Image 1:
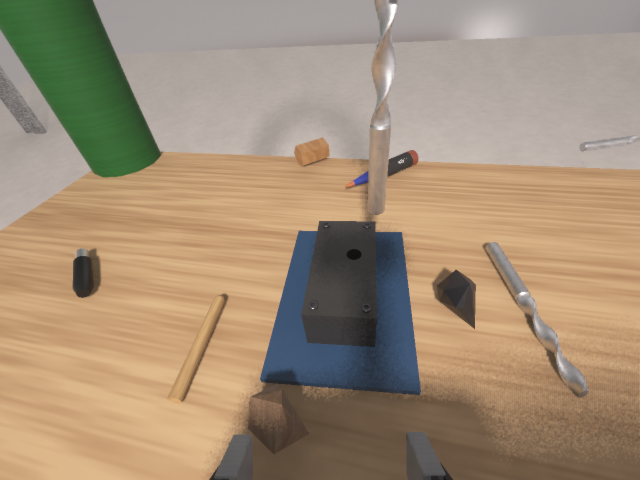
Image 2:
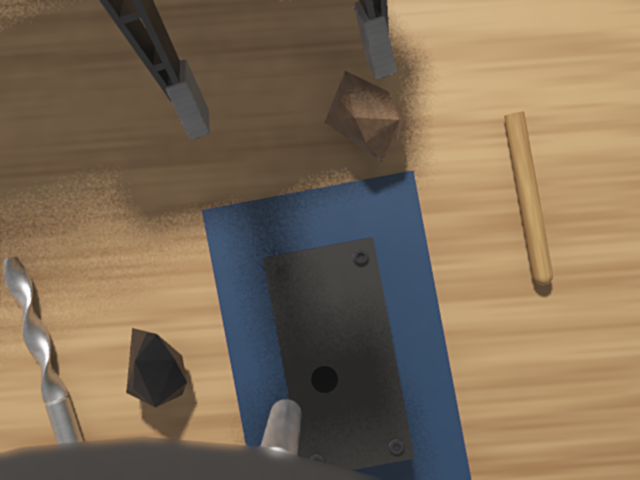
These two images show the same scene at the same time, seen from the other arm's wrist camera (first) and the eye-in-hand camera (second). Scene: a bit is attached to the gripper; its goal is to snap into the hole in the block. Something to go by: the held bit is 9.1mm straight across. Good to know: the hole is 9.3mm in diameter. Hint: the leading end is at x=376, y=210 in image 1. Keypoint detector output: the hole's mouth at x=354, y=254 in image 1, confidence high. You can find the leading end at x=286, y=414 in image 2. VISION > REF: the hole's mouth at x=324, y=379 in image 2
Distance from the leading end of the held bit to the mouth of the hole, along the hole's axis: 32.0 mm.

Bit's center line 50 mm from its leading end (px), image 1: x=380, y=115
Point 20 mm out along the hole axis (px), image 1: x=353, y=229
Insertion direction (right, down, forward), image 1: [0.07, 0.73, 0.68]
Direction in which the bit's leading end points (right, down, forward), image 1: [0.07, 0.73, 0.68]
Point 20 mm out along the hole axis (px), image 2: x=325, y=393
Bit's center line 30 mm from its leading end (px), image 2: x=279, y=446
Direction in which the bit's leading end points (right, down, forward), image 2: [0.00, 0.00, 1.00]
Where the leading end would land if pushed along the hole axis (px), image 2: x=290, y=389
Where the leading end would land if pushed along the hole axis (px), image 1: x=373, y=253
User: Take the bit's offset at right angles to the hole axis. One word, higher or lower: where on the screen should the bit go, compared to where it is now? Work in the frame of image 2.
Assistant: higher
